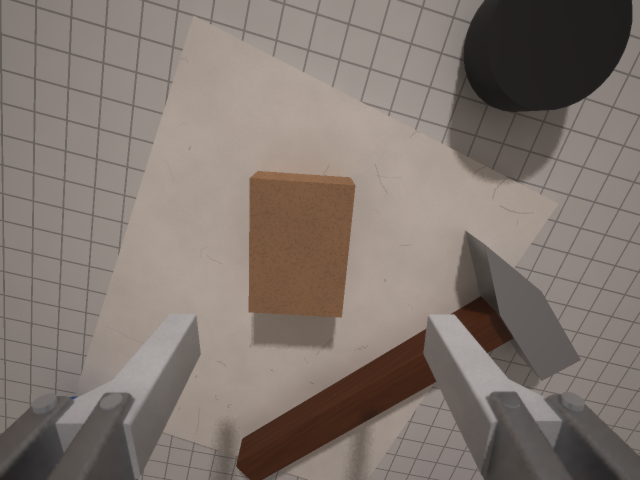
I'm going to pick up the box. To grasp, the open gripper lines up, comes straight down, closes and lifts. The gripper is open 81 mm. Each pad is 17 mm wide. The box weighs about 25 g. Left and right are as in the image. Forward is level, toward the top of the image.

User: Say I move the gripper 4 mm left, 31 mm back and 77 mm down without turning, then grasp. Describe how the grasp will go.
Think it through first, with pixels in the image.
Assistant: Open fingertips: (238, 305) and (375, 305)
Their height above the table: 14 mm
Way in: clear.
The fingers overlap it by 12 mm from their tips.
Width at the pads: 51 mm
Once gripped, the pads press on it head-on.
Weight: about 25 g
Center of mass: (299, 244), 35 mm horizontally from the middle of where it's gripped
The pads can hold that.
Answer: It's held firmly, and lifts cleanly.

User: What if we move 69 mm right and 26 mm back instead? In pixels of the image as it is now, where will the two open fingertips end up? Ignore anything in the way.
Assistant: (388, 391) and (597, 391)

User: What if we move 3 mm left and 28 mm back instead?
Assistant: (199, 398) and (411, 397)
